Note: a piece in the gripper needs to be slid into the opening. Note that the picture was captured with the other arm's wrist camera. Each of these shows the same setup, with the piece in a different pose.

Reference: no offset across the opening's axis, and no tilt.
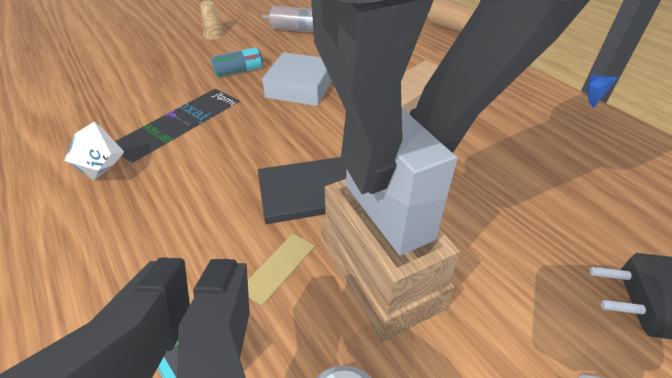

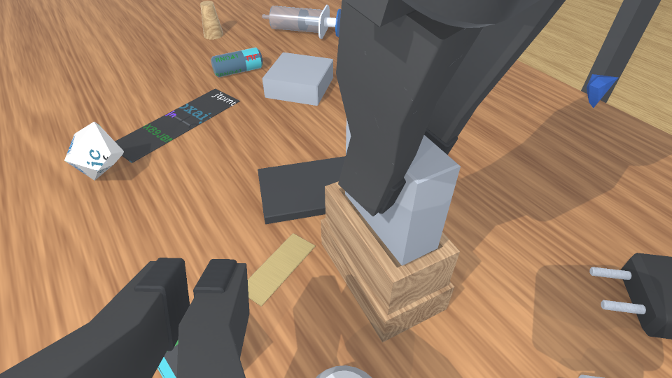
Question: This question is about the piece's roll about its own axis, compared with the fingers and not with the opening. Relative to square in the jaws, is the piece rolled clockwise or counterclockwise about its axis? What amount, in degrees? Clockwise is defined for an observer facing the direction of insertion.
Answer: 18 degrees clockwise
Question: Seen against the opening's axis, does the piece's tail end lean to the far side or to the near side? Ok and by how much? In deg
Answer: 0 degrees
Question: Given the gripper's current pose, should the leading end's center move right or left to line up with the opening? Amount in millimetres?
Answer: 0.7 mm left
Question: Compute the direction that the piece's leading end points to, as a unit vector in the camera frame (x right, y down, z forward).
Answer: [0.00, 0.71, 0.70]

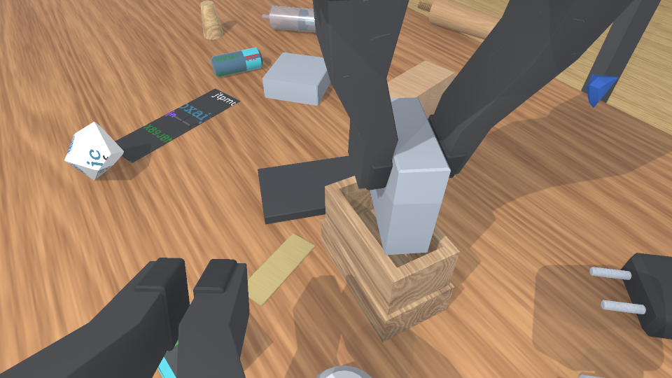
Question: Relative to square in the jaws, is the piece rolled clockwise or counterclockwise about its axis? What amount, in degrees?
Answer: 8 degrees clockwise
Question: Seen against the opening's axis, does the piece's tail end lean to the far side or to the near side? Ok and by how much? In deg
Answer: 1 degree to the far side
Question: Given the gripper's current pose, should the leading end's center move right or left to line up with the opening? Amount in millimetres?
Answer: 3.1 mm left
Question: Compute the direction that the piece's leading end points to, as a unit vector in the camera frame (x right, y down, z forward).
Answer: [-0.02, 0.72, 0.69]

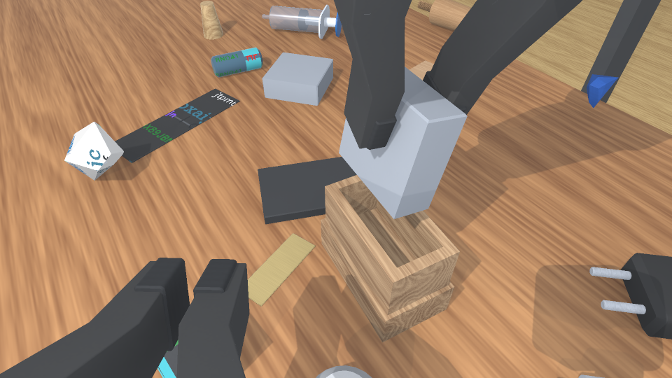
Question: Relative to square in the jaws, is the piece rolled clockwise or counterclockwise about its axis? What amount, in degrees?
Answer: 8 degrees counterclockwise
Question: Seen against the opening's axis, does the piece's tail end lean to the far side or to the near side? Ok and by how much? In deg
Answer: 5 degrees to the far side
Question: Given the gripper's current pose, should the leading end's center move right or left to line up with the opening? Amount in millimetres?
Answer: 4.8 mm right
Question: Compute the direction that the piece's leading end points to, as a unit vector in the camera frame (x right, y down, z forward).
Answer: [-0.16, 0.75, 0.65]
